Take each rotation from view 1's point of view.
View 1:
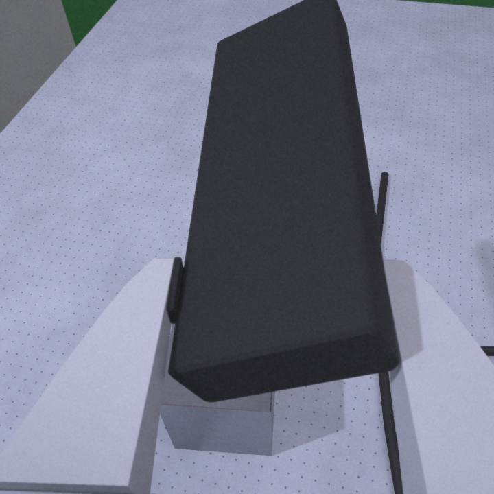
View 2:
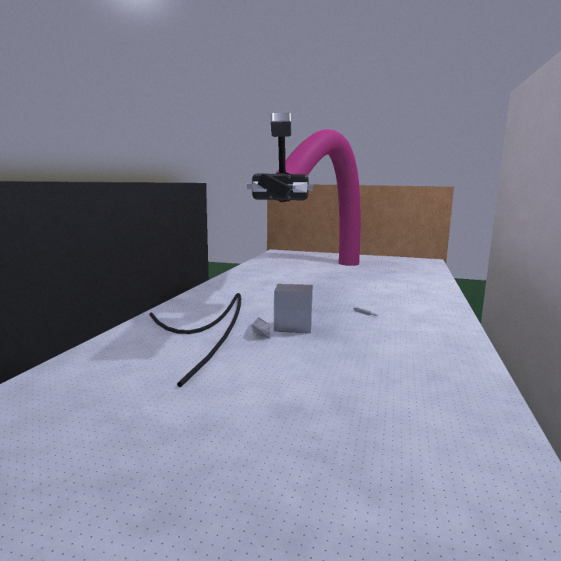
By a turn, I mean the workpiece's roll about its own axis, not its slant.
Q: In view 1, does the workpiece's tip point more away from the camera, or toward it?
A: Away
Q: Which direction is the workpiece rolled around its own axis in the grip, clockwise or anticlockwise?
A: Anticlockwise
